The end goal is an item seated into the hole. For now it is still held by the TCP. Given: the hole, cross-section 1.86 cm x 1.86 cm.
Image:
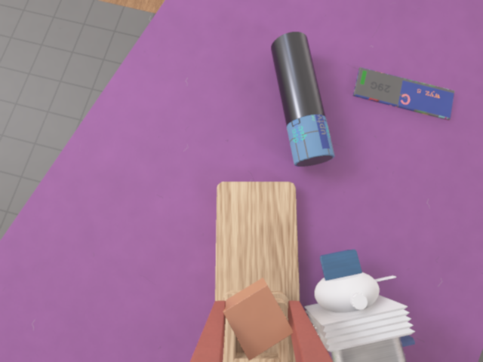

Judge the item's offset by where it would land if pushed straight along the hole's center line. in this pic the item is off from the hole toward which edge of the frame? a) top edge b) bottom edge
a

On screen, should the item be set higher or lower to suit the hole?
lower

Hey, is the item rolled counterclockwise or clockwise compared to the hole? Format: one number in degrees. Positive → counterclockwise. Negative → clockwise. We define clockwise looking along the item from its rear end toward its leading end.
30

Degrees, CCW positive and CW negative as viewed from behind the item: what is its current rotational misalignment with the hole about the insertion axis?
30°

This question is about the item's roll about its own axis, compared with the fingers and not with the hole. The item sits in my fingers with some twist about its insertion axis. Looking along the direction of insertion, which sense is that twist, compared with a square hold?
Counterclockwise

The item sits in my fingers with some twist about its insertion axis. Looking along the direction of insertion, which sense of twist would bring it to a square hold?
Clockwise

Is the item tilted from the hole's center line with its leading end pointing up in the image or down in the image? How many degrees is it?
0°

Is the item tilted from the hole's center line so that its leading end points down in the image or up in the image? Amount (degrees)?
0°

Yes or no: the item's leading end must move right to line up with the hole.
Yes
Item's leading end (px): [255, 308]
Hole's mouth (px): [257, 335]
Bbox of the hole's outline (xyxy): [235, 311, 279, 359]
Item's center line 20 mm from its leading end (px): [258, 320]
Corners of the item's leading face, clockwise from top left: [226, 299], [262, 277], [285, 316], [247, 339]
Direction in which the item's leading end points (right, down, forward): [0.00, 0.20, 0.98]
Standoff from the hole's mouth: 7.0 mm
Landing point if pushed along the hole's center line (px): [254, 304]
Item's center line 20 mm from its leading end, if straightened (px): [258, 320]
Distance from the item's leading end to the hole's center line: 12.3 mm
